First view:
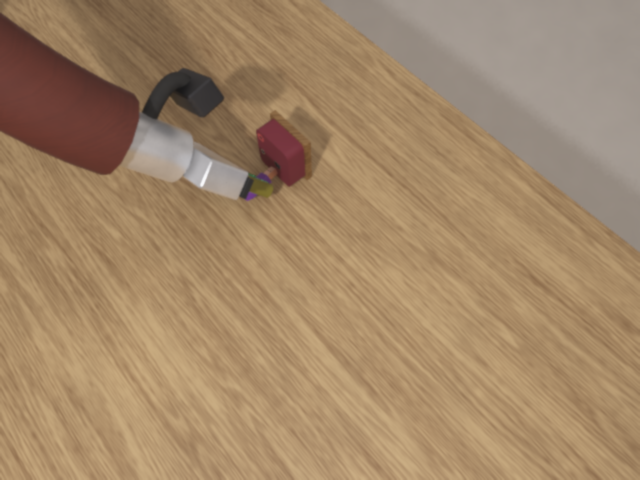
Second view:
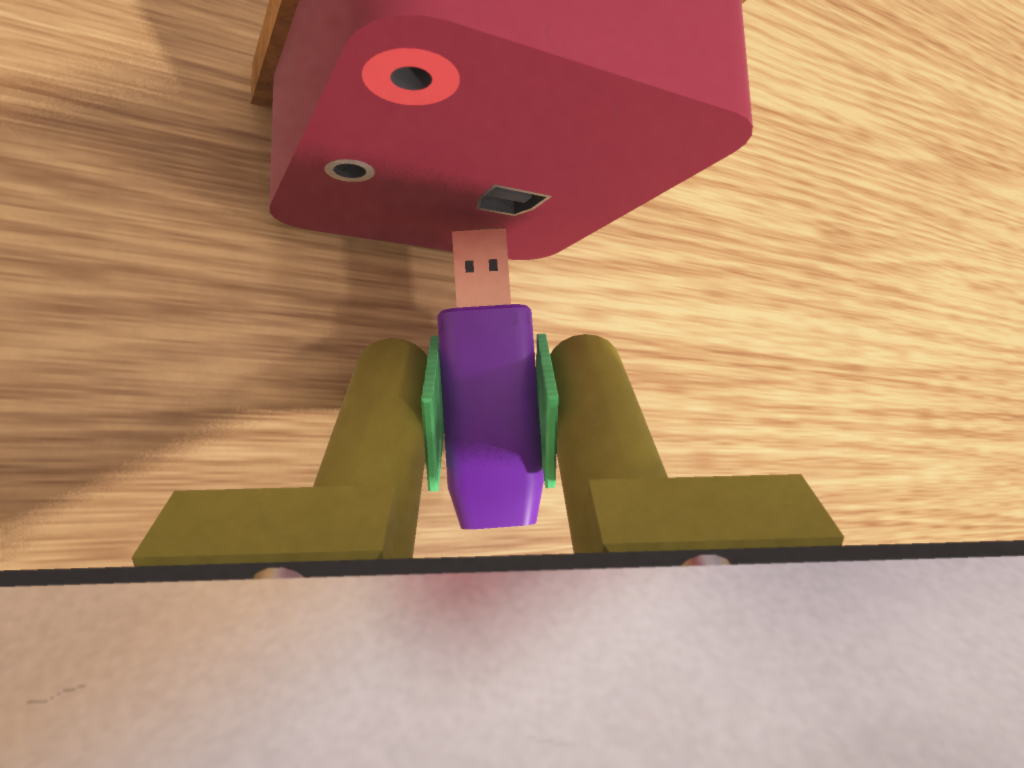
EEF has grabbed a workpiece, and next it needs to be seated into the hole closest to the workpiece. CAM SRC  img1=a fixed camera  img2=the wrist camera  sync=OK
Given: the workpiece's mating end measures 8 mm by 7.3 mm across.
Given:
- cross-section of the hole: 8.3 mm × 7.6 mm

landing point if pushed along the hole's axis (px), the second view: (478, 216)
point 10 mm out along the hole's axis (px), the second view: (511, 267)
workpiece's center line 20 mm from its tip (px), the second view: (487, 364)
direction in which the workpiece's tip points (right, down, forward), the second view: [-0.07, -0.99, 0.09]
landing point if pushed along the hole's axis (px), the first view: (277, 168)
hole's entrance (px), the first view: (277, 165)
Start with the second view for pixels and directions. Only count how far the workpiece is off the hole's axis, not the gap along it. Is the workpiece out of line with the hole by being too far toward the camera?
No
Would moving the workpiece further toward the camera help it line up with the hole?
Yes
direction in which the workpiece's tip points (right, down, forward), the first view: [0.70, -0.66, 0.29]
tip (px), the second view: (479, 235)
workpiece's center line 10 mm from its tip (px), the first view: (267, 176)
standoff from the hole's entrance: 3.0 mm
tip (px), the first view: (274, 170)
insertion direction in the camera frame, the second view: [-0.03, -0.99, 0.16]
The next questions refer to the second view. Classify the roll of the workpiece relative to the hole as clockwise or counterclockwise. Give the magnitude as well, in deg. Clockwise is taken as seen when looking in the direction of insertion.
27° counterclockwise
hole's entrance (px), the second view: (509, 201)
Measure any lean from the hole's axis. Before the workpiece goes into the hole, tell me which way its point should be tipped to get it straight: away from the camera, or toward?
Away
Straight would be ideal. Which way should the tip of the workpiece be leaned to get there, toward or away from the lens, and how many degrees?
Away from the lens, 4°
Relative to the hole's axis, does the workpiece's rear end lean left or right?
right
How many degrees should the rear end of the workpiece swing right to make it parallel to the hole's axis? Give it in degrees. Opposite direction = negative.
-3
